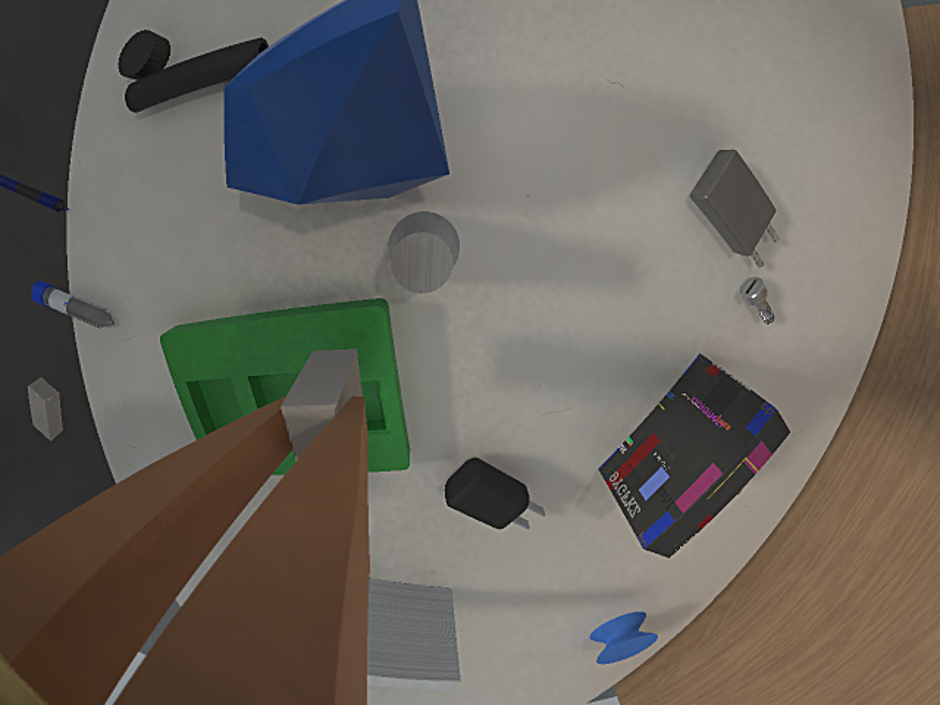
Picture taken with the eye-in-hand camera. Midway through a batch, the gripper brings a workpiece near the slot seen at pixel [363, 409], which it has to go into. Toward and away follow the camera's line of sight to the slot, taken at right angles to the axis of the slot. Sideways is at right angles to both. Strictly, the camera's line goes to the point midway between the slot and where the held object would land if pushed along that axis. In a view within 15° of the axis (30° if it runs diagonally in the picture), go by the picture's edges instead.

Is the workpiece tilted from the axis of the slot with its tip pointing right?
No
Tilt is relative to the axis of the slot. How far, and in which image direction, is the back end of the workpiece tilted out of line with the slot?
2° to the right
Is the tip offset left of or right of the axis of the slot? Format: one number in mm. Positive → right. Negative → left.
-13.1
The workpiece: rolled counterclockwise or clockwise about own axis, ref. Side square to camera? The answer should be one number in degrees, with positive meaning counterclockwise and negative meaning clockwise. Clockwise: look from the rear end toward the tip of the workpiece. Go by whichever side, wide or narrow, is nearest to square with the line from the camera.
27
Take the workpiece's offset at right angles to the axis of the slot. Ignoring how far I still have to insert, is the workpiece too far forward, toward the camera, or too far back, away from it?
It's too far forward.
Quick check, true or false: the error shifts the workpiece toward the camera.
True
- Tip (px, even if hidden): [339, 379]
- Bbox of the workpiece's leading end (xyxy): [316, 350, 361, 405]
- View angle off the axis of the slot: 33°
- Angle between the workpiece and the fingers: 12°
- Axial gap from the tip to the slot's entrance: 21.0 mm
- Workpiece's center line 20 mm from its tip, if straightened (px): [326, 407]
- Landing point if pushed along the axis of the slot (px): [350, 356]
